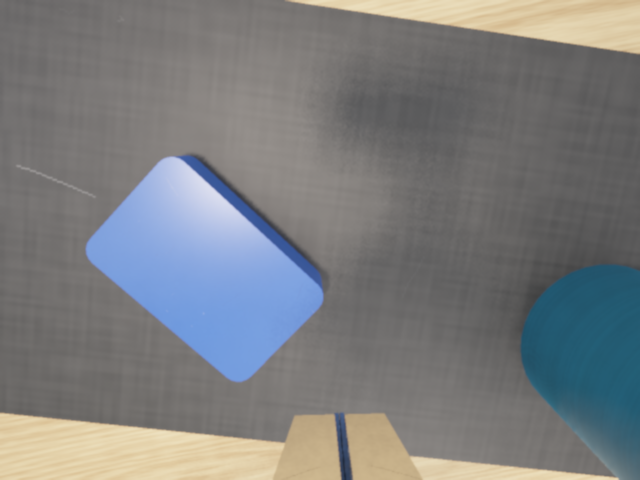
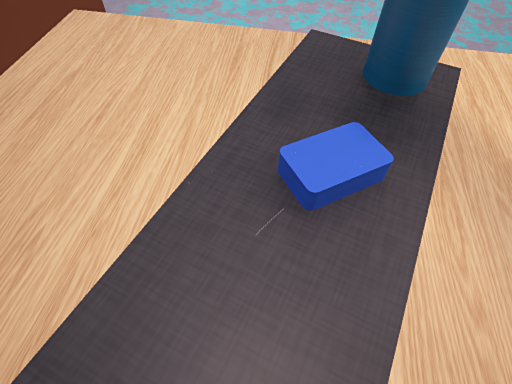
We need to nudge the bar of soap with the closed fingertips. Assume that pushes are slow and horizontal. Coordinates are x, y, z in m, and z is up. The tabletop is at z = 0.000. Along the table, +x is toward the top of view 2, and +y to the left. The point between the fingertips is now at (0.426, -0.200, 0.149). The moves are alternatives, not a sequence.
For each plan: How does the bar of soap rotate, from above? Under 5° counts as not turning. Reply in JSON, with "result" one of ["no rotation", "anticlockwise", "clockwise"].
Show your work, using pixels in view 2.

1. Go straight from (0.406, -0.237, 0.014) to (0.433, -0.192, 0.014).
Center of mass: (333, 164)
Path: (386, 145) to (335, 126)
Looking along the push, its line passes 0.050 m right of the center of mass.
Pushing on the right turns it counterclockwise.
Answer: {"result": "anticlockwise"}

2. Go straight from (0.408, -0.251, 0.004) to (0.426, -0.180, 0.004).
Center of mass: (333, 164)
Path: (395, 151) to (323, 137)
Looking along the push, its line passes 0.043 m right of the center of mass.
Pushing on the right turns it counterclockwise.
Answer: {"result": "anticlockwise"}
